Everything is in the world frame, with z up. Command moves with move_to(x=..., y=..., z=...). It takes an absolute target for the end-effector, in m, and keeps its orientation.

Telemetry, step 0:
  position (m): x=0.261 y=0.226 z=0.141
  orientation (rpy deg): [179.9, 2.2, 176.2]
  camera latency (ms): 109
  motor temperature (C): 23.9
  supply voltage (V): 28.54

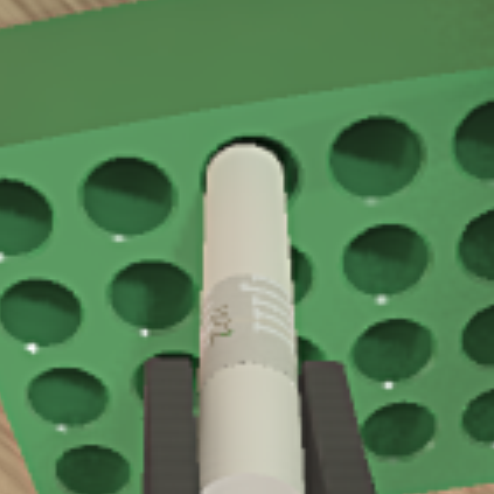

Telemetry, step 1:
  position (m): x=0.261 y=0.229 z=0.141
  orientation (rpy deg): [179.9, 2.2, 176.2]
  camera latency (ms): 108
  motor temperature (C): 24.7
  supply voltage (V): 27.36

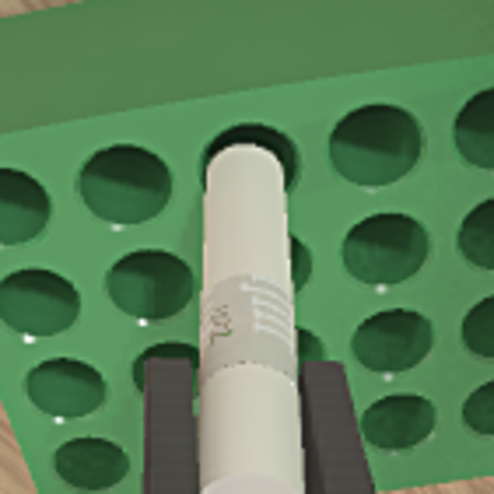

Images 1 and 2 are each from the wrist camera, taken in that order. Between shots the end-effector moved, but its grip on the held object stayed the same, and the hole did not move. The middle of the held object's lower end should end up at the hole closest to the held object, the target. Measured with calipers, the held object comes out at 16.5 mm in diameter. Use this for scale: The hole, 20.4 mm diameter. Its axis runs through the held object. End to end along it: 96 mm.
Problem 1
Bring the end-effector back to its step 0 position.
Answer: move_to(x=0.261, y=0.226, z=0.141)
